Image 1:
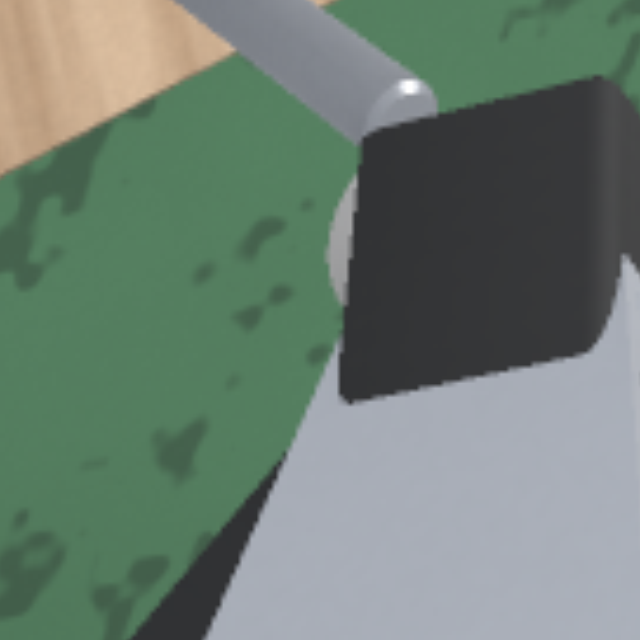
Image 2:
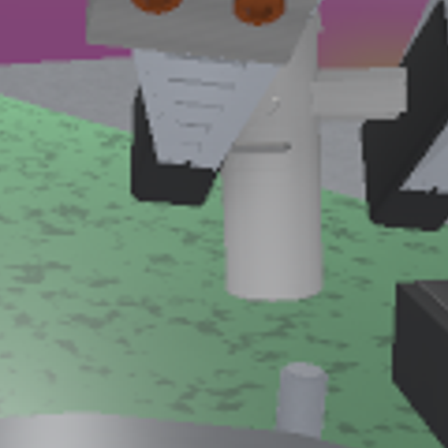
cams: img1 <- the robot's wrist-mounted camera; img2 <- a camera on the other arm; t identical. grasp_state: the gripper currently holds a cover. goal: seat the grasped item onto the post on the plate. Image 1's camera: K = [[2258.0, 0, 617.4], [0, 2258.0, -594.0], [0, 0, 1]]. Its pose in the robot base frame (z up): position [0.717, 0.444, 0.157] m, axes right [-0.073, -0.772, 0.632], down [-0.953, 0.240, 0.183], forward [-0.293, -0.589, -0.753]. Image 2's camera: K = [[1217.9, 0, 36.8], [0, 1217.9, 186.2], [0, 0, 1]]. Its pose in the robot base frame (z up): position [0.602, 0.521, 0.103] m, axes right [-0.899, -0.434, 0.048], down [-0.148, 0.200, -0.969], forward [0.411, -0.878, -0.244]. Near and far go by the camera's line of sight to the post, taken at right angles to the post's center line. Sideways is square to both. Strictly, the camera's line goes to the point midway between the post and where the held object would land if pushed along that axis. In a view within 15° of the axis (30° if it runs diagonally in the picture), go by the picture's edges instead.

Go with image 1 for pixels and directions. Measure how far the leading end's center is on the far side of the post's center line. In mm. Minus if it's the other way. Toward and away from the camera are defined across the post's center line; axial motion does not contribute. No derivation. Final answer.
-6.9
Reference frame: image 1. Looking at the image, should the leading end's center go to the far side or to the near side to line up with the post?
far side
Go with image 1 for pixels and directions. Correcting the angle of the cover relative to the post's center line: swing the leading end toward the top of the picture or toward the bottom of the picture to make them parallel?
up
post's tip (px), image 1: [406, 125]
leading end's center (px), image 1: [404, 228]
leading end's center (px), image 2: [274, 290]
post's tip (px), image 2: [304, 369]
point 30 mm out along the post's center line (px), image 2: [330, 132]
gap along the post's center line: 12.1 mm
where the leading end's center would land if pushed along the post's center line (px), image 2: [264, 386]
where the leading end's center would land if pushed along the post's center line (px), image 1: [296, 140]
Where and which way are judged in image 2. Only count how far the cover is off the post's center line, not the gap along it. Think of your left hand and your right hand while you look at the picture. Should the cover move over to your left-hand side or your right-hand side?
It should move over to the right-hand side.
